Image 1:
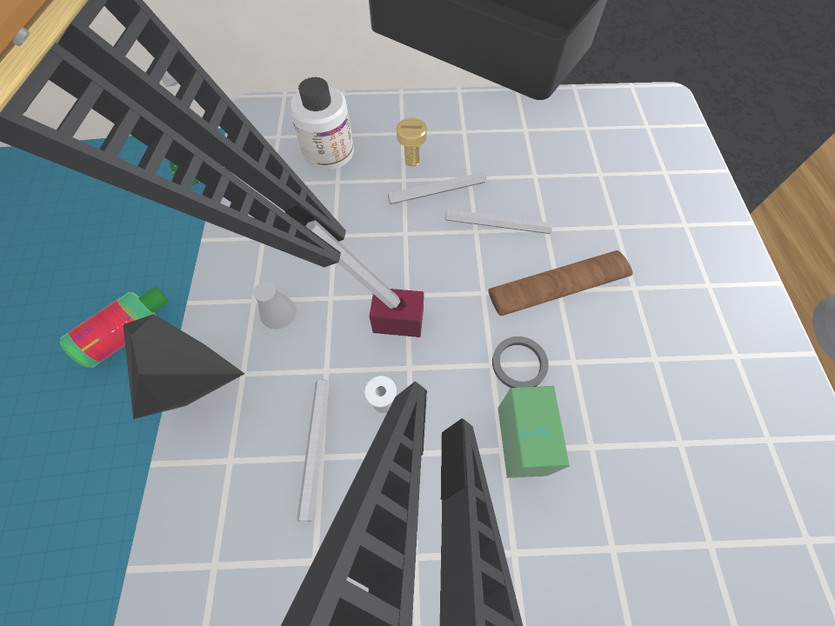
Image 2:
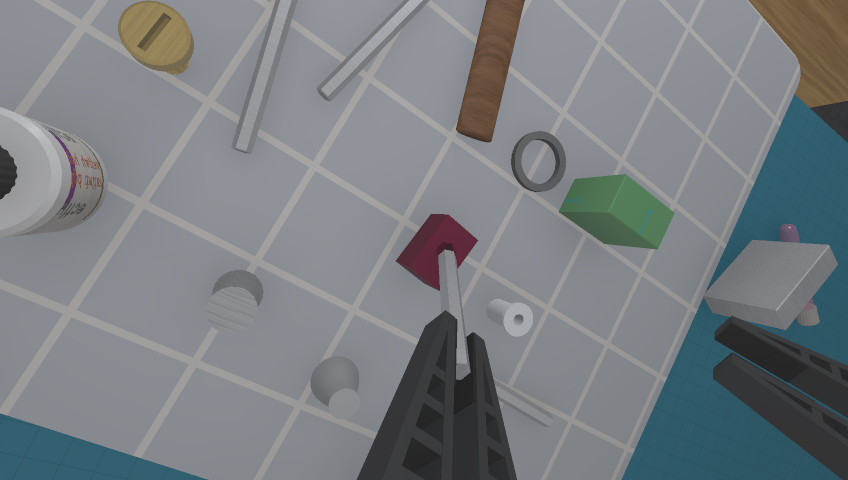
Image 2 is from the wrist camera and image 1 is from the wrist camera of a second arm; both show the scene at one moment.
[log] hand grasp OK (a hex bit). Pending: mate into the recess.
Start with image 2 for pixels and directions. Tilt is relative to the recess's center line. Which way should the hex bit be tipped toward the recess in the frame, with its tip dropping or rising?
dropping

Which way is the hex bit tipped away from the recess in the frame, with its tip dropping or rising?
rising

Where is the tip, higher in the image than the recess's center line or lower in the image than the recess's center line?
Lower

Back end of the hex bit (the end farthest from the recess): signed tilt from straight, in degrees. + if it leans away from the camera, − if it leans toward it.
-13°

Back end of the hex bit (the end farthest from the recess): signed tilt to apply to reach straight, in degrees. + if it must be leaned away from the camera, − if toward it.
13°

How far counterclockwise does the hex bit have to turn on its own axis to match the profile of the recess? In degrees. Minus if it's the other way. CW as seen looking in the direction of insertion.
1
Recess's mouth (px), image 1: (398, 304)
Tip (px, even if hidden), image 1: (394, 302)
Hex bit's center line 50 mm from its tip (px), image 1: (344, 258)
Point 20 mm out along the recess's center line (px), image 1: (396, 288)
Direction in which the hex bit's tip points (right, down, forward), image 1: [0.48, 0.44, 0.76]
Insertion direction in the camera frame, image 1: [0.00, 0.45, 0.89]
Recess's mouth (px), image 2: (446, 252)
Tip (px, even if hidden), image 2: (447, 256)
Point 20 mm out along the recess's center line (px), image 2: (462, 256)
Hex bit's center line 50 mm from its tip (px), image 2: (452, 319)
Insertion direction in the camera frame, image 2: [-0.36, -0.05, 0.93]
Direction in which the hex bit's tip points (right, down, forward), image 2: [-0.02, -0.42, 0.91]
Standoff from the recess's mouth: 3.0 mm
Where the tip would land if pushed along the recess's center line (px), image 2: (444, 256)
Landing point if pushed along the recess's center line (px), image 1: (394, 305)
